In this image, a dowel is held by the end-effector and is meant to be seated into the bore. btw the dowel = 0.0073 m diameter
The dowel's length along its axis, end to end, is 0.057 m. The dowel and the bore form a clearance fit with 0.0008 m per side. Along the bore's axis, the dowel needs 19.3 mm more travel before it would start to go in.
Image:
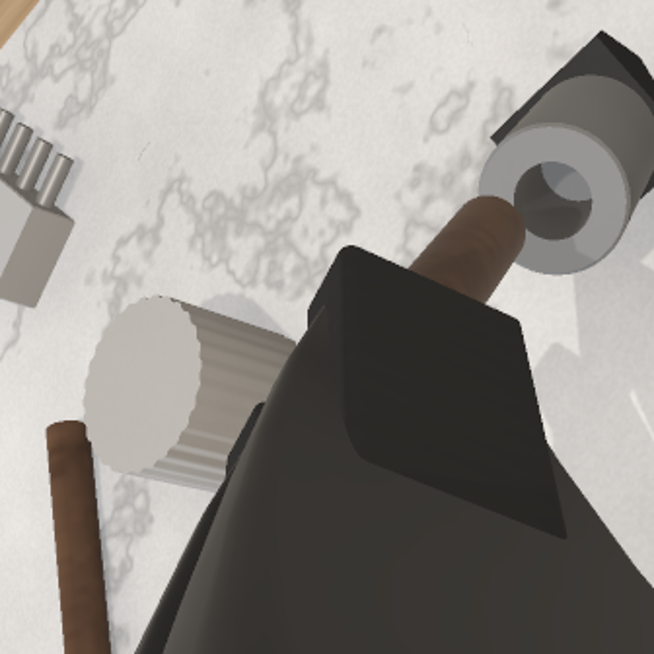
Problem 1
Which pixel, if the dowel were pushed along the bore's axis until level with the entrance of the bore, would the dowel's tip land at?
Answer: (526, 184)
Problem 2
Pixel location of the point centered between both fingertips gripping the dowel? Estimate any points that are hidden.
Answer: (371, 392)
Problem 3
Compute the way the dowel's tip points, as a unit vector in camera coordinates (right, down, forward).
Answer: [0.21, -0.42, 0.88]
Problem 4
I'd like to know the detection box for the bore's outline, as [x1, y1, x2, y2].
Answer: [513, 161, 592, 240]
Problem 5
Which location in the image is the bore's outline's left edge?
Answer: (513, 199)
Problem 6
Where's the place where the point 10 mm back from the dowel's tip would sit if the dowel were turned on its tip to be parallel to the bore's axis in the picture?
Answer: (466, 261)
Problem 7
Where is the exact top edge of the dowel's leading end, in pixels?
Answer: (489, 195)
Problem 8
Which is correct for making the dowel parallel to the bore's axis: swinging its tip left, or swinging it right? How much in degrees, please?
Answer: 0°
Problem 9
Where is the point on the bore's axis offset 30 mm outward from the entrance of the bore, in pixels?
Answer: (496, 284)
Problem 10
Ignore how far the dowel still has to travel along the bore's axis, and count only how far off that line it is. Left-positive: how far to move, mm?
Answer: -3 mm
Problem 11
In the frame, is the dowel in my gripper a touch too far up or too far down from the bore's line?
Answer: up
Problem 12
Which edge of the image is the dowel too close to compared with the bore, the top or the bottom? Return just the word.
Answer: top
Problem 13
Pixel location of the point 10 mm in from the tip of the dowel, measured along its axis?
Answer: (466, 261)
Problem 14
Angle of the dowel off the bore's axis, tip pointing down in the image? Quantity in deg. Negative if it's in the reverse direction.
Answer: 0
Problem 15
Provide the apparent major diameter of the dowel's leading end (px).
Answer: 74
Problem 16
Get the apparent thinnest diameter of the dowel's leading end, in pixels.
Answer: 69
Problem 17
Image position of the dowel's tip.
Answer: (489, 231)
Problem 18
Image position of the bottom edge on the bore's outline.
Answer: (552, 240)
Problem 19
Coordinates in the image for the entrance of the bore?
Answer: (552, 201)
